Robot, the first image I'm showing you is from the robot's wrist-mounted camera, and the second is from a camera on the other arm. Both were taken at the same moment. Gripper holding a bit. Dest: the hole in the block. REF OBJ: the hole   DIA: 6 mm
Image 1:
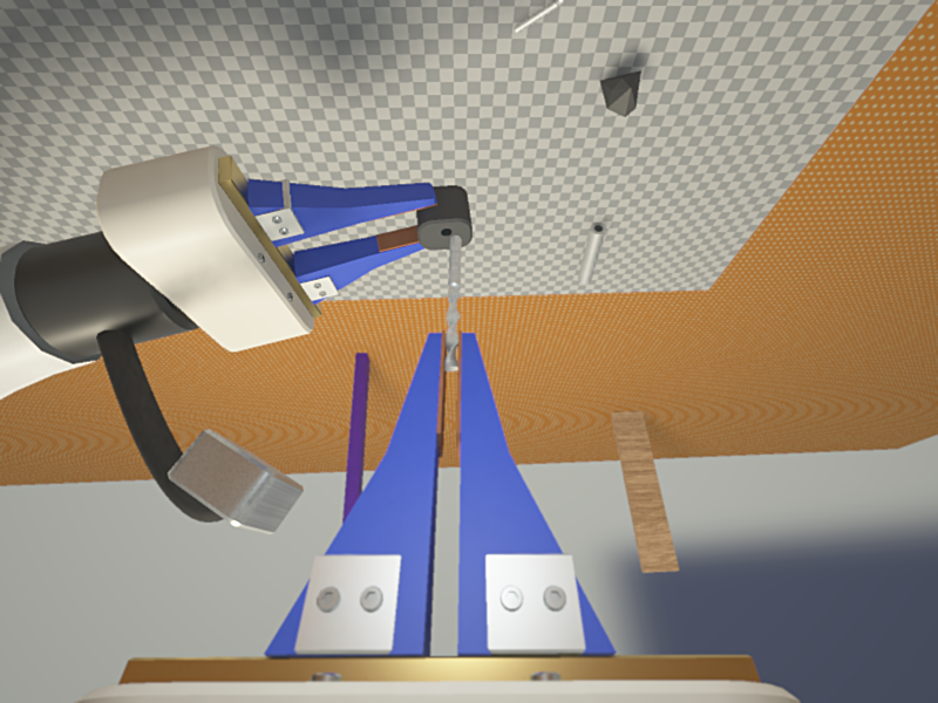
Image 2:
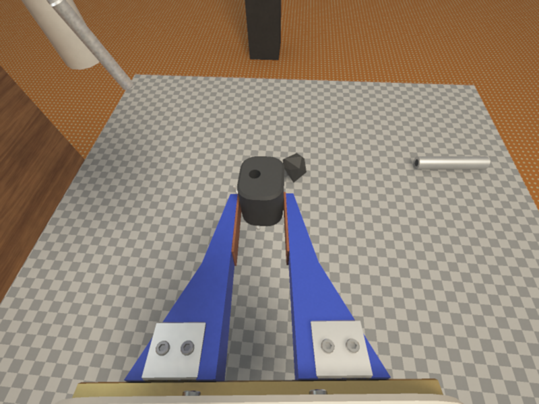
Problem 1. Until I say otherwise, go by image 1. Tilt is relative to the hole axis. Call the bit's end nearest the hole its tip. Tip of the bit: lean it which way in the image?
Left
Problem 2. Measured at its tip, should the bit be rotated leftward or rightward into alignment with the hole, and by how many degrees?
Leftward, 5°
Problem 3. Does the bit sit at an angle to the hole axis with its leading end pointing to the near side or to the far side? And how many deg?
15° to the far side
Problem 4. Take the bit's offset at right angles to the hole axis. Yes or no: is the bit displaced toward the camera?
Yes
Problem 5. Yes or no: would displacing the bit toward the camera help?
No
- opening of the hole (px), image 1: [446, 232]
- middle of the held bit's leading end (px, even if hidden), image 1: [455, 239]
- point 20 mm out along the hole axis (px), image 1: [449, 262]
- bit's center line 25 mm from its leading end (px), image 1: [454, 279]
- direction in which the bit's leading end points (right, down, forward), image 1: [0.00, -0.72, 0.69]
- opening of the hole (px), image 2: [254, 174]
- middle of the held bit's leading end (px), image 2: [129, 86]
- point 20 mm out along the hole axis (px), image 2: [251, 144]
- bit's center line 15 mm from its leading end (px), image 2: [97, 49]
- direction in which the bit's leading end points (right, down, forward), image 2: [0.28, 0.50, 0.82]
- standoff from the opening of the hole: 45.5 mm
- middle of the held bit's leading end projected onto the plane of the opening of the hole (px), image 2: [168, 168]
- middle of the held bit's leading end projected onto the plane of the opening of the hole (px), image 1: [446, 160]
